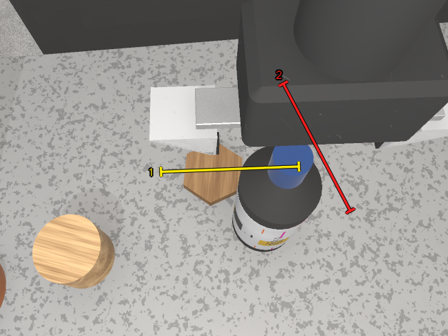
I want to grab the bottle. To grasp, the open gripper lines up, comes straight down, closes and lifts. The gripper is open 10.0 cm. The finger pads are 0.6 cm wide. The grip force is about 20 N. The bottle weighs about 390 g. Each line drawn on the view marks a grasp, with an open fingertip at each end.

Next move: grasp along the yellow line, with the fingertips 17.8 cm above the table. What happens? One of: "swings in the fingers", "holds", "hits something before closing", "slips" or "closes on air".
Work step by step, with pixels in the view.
Open fingertips: (161, 171) and (298, 166)
Way in: a finger hits the bottle at (305, 152).
Answer: hits something before closing
